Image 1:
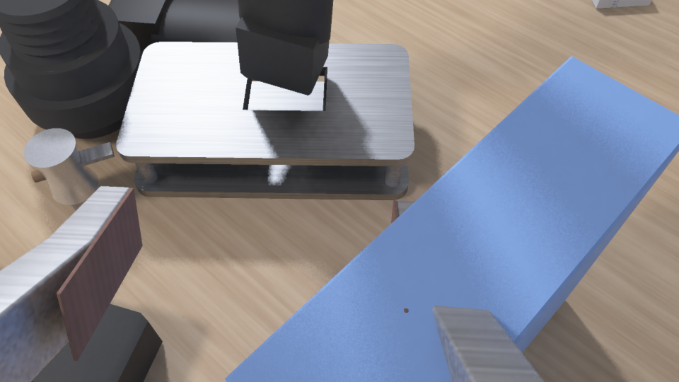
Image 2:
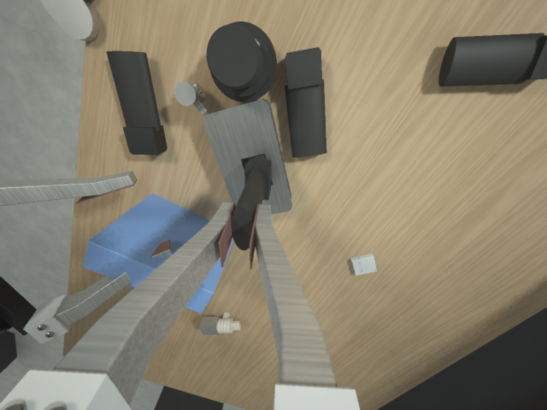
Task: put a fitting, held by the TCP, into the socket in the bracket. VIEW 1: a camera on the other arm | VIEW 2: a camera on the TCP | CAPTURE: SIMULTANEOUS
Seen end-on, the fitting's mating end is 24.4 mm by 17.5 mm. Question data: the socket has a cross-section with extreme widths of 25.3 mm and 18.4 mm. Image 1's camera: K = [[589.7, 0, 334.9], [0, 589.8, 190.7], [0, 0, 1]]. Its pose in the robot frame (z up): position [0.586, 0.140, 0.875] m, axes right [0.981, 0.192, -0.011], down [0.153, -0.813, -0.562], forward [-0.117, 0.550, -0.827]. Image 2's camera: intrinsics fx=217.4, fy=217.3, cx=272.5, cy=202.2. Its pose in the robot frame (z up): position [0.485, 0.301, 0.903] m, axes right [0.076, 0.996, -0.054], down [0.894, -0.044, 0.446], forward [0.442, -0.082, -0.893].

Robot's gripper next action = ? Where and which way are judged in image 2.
Tilt the fitting's back end 5° to the near side, pivoting on its leading end. Turn it 16° counterclockwise, as seen from its back end. Shift the fitting 3.0 mm left and 2.4 mm to the far side. Then guide it straight in.
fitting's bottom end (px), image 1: x=284, y=69
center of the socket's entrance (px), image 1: x=286, y=87
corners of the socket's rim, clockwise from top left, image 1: x=251, y=68, x=324, y=68, x=322, y=108, x=245, y=107
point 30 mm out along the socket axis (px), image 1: x=278, y=15
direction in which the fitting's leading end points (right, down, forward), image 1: [-0.07, 0.52, 0.85]
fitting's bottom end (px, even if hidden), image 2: x=261, y=172
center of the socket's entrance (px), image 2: x=257, y=172
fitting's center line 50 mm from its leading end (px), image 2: x=250, y=205
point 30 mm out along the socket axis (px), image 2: x=252, y=185
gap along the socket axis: 4.5 mm
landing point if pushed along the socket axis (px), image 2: x=261, y=170
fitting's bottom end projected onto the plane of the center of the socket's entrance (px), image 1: x=286, y=79
